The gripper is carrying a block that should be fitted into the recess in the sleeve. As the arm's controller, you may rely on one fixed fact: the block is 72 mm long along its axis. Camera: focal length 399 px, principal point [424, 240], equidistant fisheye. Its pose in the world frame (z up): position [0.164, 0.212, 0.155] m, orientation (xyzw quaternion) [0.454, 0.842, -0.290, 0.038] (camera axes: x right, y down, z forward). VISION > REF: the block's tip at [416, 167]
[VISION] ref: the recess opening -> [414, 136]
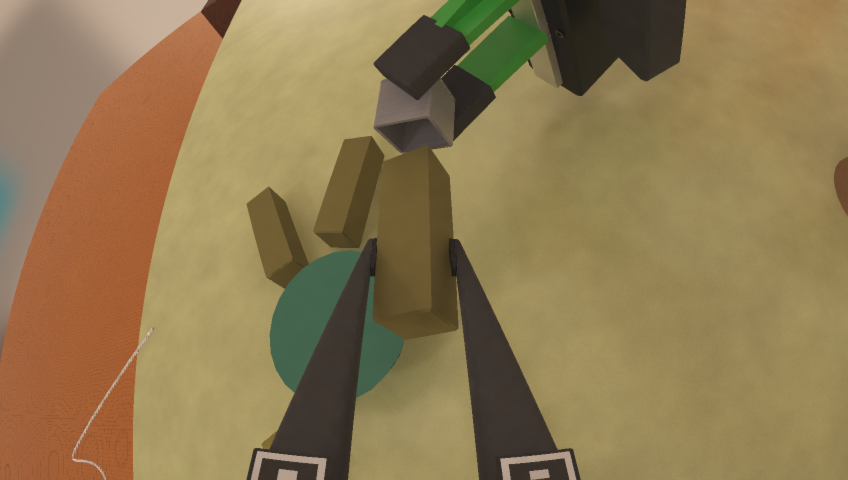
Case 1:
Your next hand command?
Tilt the block's back end 4° left and 19° away from the camera, pivoting on its leading end. Roll it 3° clockwise, as seen from its back end. Move the block 2.5 mm left and 12.3 mm towards the camera. Then slide it straight in.
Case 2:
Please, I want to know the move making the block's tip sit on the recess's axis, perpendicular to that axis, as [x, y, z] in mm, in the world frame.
[0.8, 3.6, 12.0]
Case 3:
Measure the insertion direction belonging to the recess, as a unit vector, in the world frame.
[-0.86, -0.48, 0.20]
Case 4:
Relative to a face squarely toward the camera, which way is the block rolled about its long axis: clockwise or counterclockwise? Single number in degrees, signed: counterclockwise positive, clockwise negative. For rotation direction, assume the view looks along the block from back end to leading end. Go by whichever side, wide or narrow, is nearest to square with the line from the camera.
28
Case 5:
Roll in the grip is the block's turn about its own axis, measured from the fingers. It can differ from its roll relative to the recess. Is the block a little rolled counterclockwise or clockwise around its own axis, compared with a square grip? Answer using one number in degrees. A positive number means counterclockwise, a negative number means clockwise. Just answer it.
28
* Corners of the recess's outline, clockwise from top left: [376, 127], [427, 117], [449, 145], [402, 152]
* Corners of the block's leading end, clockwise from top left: [385, 160], [426, 145], [446, 173], [407, 187]
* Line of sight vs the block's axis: 46°
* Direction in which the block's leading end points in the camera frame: [-0.01, -0.84, 0.55]
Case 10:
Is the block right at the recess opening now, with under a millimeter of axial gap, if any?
No
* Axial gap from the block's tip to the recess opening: 8.2 mm
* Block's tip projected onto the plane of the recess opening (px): [418, 150]
